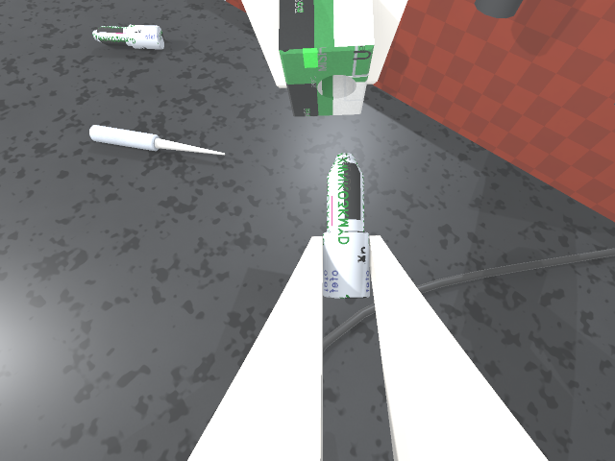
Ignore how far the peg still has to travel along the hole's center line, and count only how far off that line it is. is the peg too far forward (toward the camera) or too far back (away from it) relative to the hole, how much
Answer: too far back, 12.4 mm
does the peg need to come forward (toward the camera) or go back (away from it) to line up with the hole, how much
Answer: forward, 12.4 mm
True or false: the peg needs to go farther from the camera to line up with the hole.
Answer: False
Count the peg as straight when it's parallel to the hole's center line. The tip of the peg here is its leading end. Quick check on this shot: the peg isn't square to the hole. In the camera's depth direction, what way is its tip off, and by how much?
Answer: Toward the camera, 2°
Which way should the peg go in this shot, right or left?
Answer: It should go left.
